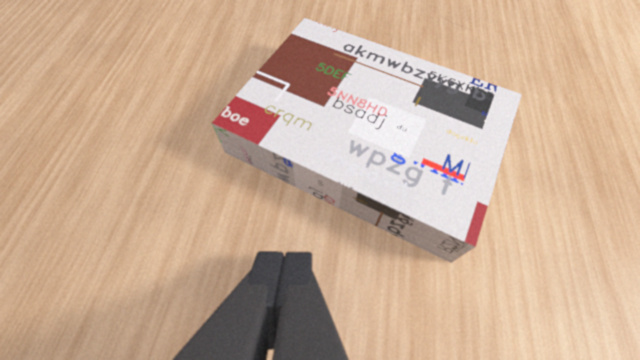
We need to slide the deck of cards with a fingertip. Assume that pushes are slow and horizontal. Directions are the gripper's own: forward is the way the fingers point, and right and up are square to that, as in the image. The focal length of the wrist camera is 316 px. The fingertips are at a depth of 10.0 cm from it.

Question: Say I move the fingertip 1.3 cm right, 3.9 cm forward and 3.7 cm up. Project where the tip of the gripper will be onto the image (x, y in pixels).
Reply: (326, 133)

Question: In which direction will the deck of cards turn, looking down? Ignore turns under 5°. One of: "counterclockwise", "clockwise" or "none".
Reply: clockwise
